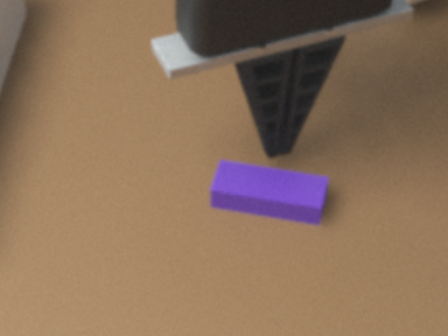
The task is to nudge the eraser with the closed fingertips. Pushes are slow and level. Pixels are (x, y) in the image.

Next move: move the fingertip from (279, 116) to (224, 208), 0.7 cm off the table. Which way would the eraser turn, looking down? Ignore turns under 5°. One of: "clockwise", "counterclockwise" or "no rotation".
counterclockwise
